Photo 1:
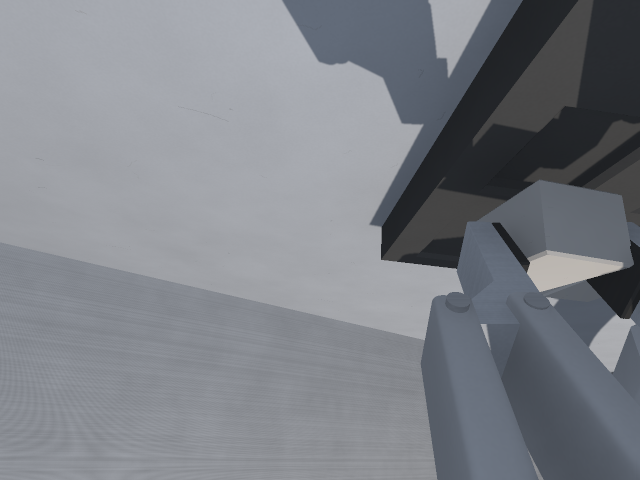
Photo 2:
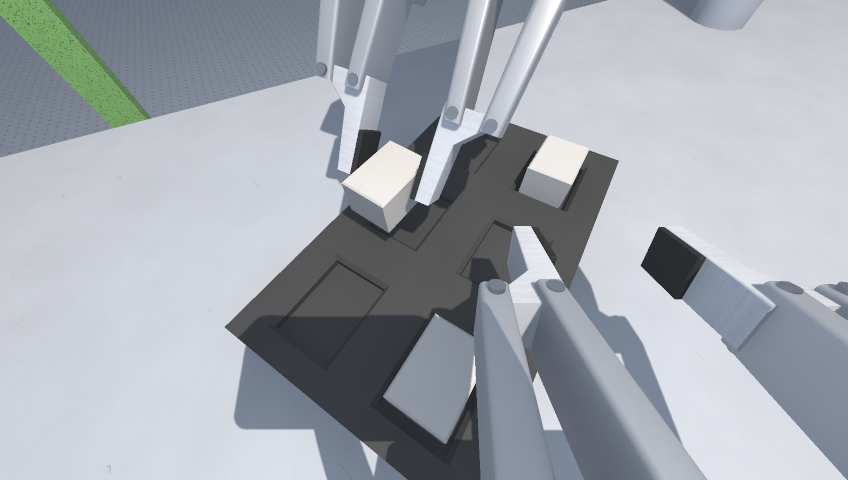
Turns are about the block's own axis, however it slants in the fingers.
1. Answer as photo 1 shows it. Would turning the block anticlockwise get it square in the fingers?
yes
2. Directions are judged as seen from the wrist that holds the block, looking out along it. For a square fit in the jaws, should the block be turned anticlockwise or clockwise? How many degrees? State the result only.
anticlockwise, 11°
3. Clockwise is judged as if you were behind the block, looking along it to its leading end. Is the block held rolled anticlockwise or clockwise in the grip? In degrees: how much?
clockwise, 11°
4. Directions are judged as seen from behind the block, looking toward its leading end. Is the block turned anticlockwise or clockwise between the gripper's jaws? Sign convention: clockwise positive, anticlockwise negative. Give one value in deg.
11
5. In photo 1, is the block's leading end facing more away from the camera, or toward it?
away
